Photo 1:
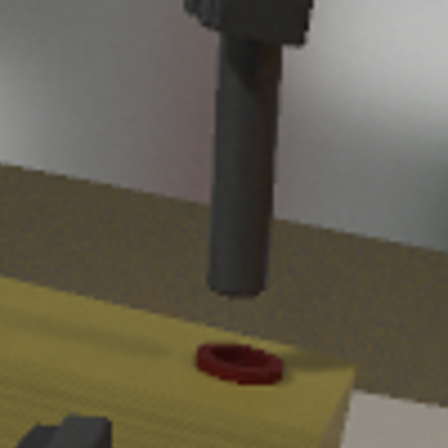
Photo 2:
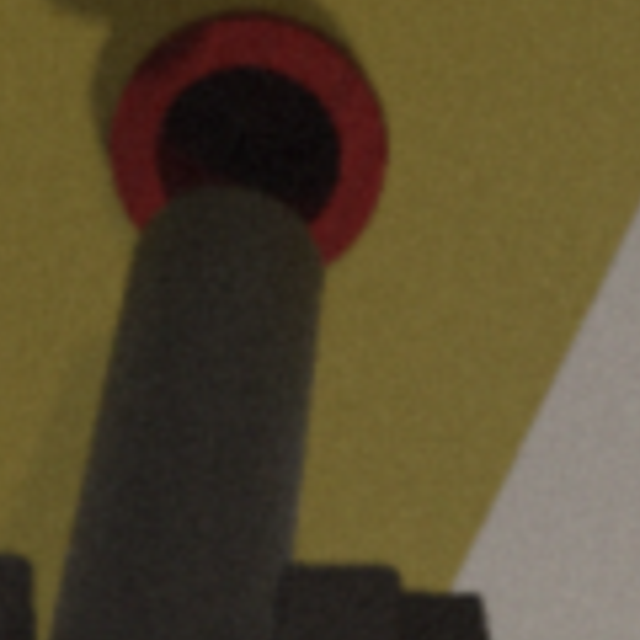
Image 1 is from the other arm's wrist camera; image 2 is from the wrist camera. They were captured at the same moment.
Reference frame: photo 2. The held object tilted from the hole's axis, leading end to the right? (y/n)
No

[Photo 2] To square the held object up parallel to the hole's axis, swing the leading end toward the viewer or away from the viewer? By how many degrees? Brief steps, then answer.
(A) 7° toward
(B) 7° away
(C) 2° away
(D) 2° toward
Leading end at [228, 269]
30 mm back along its center line: [187, 517]
If it were straight, that would be at [185, 453]
The difference has a component of 63.7 px away from the viewer
At about 18.07 px/mm, that's 63.7 / 18.07 = 3.5 mm
Its rear end leans asin(3.5 / 30) = 7° that way, so its leading end points toward the viewer
Answer: B

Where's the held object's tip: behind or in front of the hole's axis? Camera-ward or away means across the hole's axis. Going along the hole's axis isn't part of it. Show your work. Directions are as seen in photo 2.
Photo 2: leading end at [228, 269], hole at [248, 156]
Photo 1: leading end at [236, 290], hole at [240, 357]
Let g be the gap along the axis, d the offset away from photo 2's camera, and s the offset to the right in photo 2
s ≈ 0.4 mm
In photo 2 it looks 6.7 mm out along the axis: 0.29 g + 0.96 d = 6.7
In photo 1 it looks 12.2 mm out along the axis: 0.95 g - 0.01 d - 0.3 s = 12.2
Solving: g = 13.0 mm, d = 3.1 mm
Answer: Behind

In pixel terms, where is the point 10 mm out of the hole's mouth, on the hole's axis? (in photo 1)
[250, 307]

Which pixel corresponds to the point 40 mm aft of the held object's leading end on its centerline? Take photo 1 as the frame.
[249, 73]

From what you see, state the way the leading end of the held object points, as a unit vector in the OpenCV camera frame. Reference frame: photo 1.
[-0.10, 0.92, 0.37]

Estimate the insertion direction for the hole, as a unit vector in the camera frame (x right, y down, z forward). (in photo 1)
[-0.21, 0.92, 0.33]

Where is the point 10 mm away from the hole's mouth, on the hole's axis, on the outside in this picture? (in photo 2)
[236, 204]

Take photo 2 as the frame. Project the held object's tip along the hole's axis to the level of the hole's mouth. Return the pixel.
[243, 204]

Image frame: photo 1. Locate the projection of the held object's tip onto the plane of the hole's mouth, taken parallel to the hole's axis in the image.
[225, 354]
